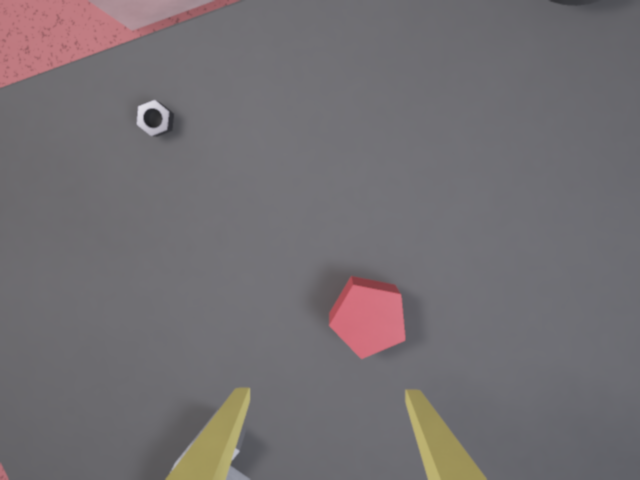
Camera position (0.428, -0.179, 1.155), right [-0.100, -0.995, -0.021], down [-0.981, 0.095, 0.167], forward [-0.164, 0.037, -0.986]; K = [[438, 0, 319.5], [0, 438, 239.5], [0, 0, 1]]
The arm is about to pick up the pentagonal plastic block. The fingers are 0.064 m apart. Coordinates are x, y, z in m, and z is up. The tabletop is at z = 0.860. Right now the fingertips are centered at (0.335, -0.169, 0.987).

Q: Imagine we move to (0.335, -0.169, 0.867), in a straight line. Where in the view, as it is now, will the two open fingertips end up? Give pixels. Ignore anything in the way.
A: (281, 303) and (375, 303)

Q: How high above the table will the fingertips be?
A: 0.007 m

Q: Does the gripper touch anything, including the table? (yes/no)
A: yes
